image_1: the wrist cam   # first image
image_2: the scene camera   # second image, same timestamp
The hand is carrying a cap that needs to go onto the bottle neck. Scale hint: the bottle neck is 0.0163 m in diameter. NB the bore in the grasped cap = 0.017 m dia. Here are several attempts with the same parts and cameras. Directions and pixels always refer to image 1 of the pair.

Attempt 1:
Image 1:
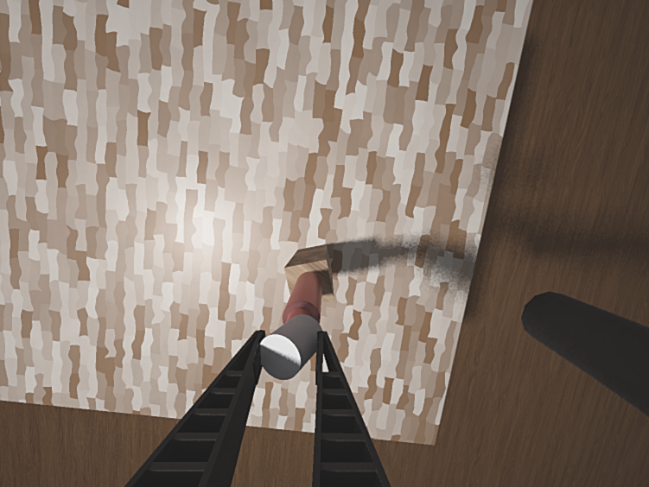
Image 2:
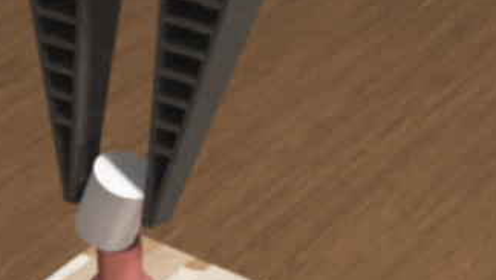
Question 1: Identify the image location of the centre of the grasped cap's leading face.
(305, 333)
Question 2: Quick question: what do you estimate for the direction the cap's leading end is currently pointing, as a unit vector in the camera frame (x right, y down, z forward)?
[0.34, -0.15, 0.93]

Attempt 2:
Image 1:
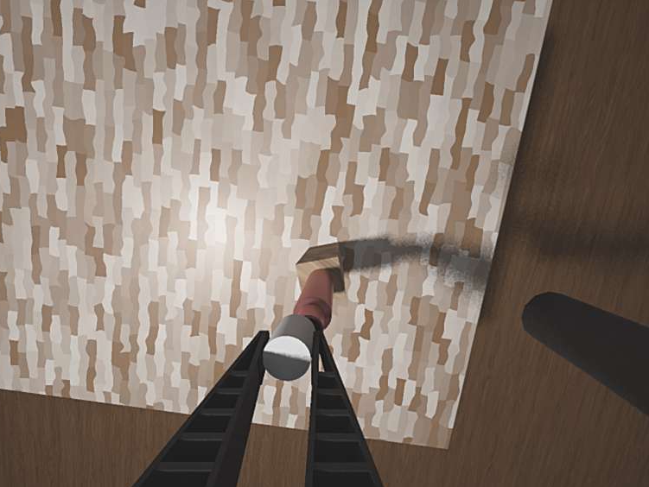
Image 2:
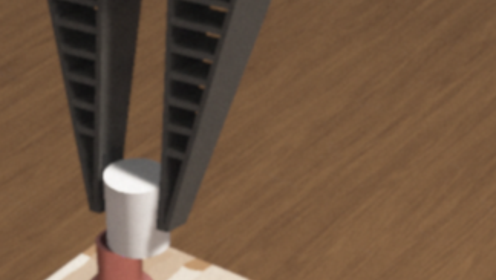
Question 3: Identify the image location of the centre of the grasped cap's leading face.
(295, 332)
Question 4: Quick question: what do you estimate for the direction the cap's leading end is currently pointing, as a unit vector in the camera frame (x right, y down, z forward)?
[0.02, -0.17, 0.99]

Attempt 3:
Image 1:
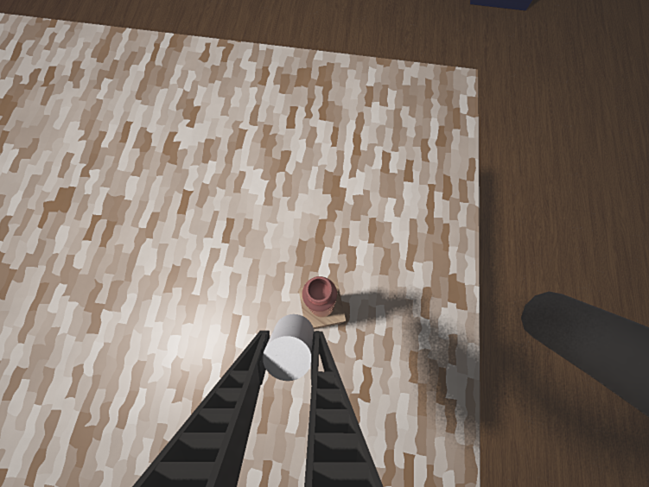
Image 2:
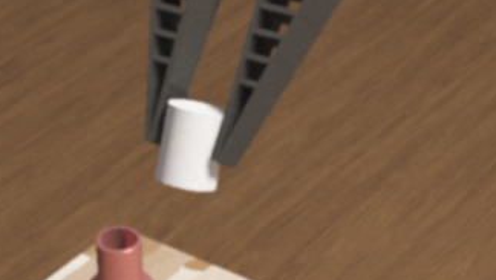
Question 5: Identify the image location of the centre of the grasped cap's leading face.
(294, 332)
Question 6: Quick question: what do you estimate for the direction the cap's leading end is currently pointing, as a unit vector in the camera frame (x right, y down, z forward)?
[-0.02, -0.17, 0.99]
